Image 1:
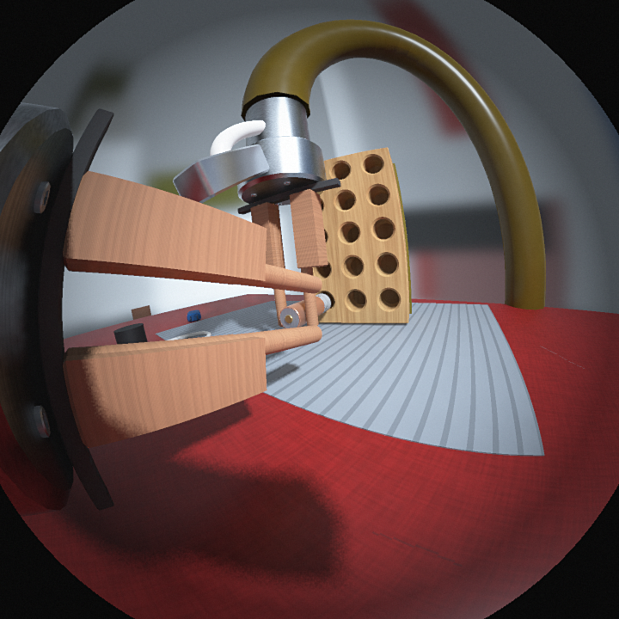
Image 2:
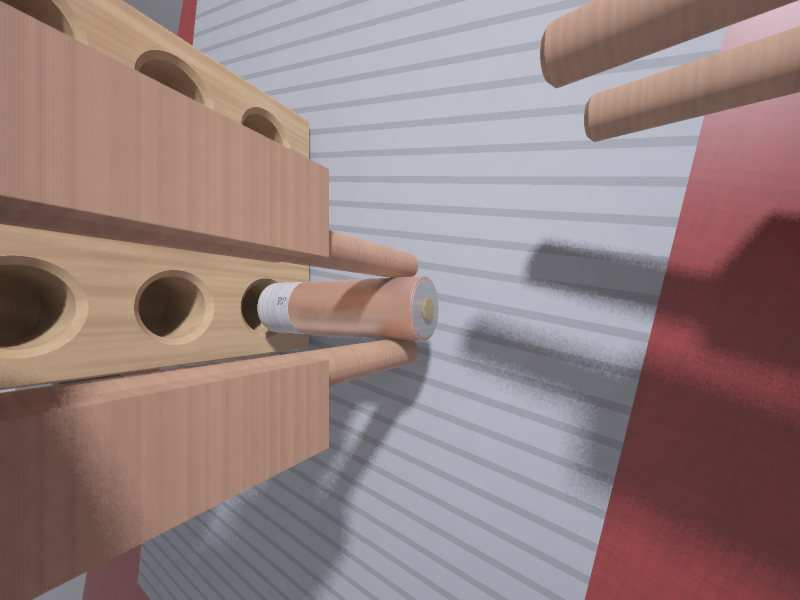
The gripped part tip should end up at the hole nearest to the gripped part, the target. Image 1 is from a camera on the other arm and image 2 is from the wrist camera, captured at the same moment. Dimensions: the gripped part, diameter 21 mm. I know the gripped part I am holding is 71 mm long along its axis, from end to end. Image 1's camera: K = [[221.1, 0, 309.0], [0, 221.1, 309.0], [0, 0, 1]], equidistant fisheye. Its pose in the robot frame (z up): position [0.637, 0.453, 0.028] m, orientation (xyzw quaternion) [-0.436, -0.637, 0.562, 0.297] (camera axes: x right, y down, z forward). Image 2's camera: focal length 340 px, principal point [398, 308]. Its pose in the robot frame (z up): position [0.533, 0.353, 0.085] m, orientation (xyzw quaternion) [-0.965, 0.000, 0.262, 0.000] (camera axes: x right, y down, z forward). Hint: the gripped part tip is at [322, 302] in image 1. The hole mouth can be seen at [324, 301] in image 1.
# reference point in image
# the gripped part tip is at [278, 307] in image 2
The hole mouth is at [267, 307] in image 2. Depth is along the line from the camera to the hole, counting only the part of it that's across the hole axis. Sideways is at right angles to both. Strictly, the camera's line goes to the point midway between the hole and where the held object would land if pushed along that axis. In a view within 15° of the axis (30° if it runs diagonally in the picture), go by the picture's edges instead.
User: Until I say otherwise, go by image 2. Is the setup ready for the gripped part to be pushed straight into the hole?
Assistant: Yes. It's lined up and straight, so push it straight in.
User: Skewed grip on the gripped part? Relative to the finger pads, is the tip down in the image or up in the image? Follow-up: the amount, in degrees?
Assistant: 0°
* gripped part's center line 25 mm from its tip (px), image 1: [312, 307]
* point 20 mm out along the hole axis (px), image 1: [317, 305]
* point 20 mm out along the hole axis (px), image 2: [300, 307]
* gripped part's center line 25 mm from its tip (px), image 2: [321, 307]
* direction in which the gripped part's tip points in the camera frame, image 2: [-0.86, -0.01, 0.51]
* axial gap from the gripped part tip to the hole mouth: 7 mm
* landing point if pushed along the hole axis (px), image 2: [267, 307]
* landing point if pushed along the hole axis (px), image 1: [324, 301]
